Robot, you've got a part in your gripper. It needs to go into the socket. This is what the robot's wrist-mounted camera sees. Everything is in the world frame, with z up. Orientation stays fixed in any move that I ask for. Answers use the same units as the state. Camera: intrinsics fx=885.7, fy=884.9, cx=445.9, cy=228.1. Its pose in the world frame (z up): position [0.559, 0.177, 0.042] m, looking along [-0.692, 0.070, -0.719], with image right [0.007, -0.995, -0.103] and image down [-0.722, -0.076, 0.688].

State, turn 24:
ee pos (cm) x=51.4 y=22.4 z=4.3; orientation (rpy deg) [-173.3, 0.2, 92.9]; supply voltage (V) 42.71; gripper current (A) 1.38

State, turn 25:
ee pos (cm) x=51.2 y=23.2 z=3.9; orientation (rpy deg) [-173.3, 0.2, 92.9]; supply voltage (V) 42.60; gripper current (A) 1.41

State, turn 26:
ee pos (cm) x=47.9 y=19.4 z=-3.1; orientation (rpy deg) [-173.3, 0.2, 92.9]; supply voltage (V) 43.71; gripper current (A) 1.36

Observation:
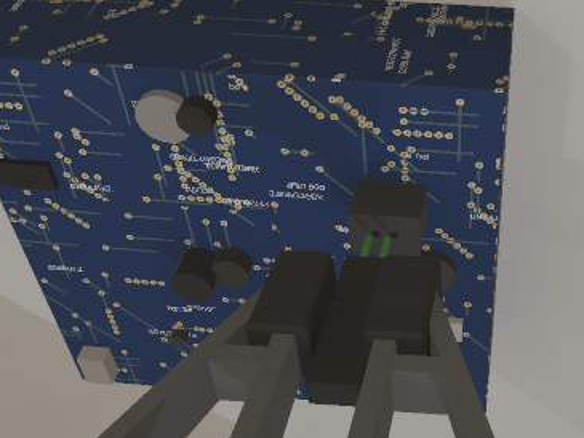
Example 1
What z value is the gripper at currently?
-3.1 cm
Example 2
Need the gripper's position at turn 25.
x=51.2 y=23.2 z=3.9
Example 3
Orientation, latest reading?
[-173.3, 0.2, 92.9]
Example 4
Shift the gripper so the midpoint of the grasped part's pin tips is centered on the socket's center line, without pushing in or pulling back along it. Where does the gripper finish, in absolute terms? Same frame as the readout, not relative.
x=47.8 y=19.3 z=-3.1
